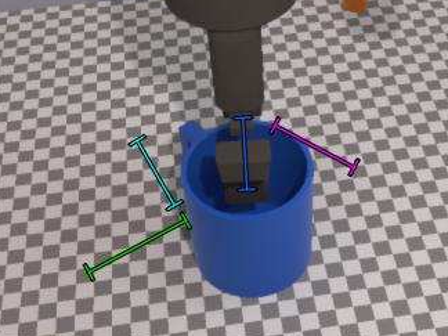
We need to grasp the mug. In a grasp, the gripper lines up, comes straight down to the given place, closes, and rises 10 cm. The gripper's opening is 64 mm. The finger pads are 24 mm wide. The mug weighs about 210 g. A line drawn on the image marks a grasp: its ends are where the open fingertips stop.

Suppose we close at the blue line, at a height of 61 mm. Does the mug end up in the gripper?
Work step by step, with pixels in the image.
Open fingertips: (242, 117) and (246, 189)
Way in: clear.
The fingers overlap it by 22 mm from their tips.
Width at the pads: 5 mm
Once gripped, the pads press on it about 10° from head-on.
Weight: about 210 g
Center of mass: (245, 210), 33 mm horizontally from the middle of where it's gripped
The pads can hold that.
Answer: Yes
